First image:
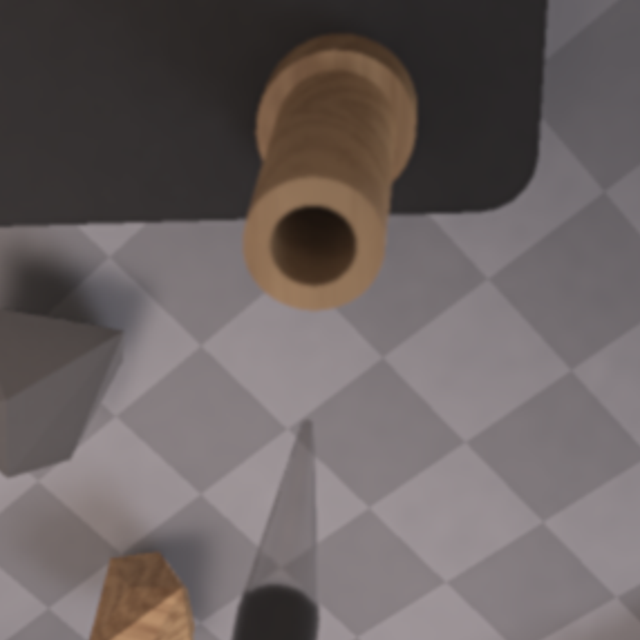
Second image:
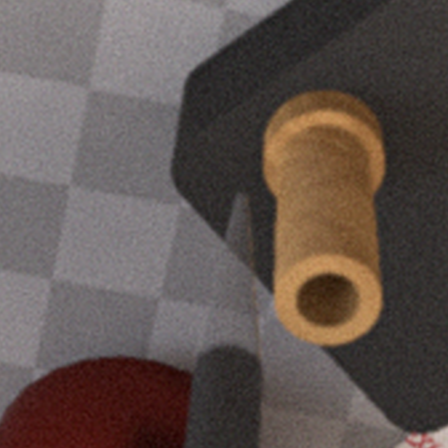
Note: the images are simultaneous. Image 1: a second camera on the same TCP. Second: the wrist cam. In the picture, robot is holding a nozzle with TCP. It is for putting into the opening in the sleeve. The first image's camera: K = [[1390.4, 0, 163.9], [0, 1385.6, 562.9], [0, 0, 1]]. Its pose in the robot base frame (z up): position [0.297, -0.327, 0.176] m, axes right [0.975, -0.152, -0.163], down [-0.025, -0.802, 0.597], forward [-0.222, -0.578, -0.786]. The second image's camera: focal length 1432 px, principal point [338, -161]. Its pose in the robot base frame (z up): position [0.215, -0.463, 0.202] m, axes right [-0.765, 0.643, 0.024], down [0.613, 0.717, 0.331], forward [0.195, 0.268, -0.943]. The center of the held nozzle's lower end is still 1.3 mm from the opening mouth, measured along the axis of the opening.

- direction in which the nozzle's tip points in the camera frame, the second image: [-0.02, -0.33, 0.94]
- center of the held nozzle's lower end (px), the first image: [307, 425]
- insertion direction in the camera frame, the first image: [0.16, -0.60, 0.79]
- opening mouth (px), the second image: [328, 300]
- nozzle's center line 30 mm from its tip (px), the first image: [277, 619]
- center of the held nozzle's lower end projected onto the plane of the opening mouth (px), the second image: [242, 192]
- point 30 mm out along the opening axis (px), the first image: [280, 416]
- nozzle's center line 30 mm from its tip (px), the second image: [228, 376]
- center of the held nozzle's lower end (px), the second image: [241, 198]

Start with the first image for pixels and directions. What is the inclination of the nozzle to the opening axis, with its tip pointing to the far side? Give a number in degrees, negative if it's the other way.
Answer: 0
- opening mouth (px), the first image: [313, 246]
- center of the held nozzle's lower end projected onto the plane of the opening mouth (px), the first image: [308, 418]

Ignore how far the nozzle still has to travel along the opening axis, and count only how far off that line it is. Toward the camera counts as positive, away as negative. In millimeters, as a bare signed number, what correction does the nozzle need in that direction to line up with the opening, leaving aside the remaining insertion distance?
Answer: 17.9

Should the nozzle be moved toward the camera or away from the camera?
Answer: toward the camera
